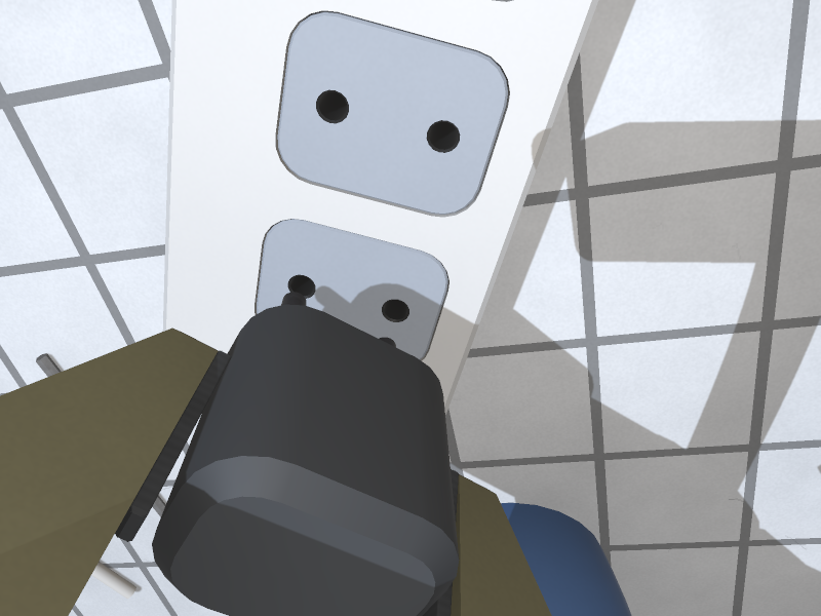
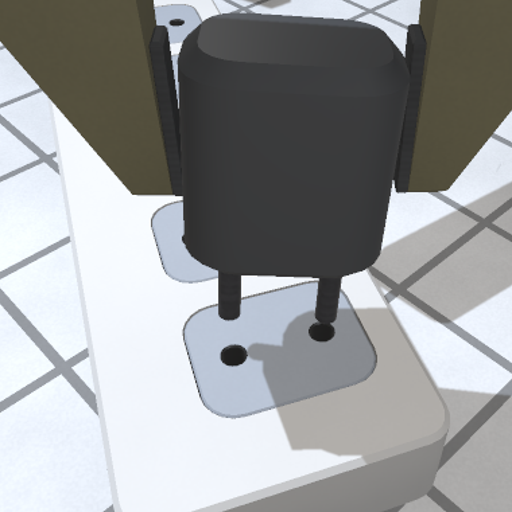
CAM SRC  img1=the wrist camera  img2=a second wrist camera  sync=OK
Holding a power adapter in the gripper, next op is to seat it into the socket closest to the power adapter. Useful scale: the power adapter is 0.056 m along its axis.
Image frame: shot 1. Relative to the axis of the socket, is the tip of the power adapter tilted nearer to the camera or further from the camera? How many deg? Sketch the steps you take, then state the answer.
If it were straight, the power adapter would be seen about 37° from end-on
It's seen about 32° from end-on
Its rear end leans 37 - 32 = 5° nearer to the camera, so its tip points further from the camera
Final answer: further, 5°
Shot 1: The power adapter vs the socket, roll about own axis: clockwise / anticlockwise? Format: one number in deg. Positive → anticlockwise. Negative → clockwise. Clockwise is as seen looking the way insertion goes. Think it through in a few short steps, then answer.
Across its tip, its midline runs from x=284, y=295 to x=394, y=349
Matched to the socket, that would run from x=278, y=311 to x=401, y=335
So it's rolled about 18° clockwise
Final answer: -18
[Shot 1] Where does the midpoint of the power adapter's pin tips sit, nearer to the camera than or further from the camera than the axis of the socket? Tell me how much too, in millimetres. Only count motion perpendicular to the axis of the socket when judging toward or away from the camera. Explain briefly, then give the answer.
Shot 1: tip at x=340, y=323, socket at x=348, y=298
Shot 2: tip at x=277, y=316, socket at x=278, y=343
Let g be the gap along the axis, d the offset away from shot 1's camera, and s the offset to the right in shot 1
s ≈ 0.0 mm
In shot 1 it looks 4.8 mm out along the axis: 0.58 g + 0.82 d = 4.8
In shot 2 it looks 5.2 mm out along the axis: 0.62 g - 0.77 d + 0.16 s = 5.2
Solving: g = 8.3 mm, d = 0.0 mm
Final answer: 0.0 mm
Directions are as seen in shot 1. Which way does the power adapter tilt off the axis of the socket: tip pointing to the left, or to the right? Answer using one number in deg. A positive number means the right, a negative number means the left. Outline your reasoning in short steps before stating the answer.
Tip at x=340, y=323
50 mm back along its center line: x=310, y=537
If it were straight, that would be at x=265, y=552
The difference has a component of 37.9 px to the right
At about 8.07 px/mm, that's 37.9 / 8.07 = 4.7 mm
Its rear end leans asin(4.7 / 50) = 5° that way, so its tip points to the left
Final answer: -5
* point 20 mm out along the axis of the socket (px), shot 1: x=327, y=362
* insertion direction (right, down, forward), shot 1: [0.10, -0.56, 0.82]
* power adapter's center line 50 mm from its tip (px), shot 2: x=293, y=78
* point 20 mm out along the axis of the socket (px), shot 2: x=276, y=276
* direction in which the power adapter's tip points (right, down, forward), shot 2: [-0.08, 0.79, 0.60]
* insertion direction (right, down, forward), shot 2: [-0.01, 0.72, 0.70]
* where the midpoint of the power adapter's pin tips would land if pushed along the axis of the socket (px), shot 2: x=278, y=343
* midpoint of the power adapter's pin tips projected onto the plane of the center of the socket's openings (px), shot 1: x=348, y=298
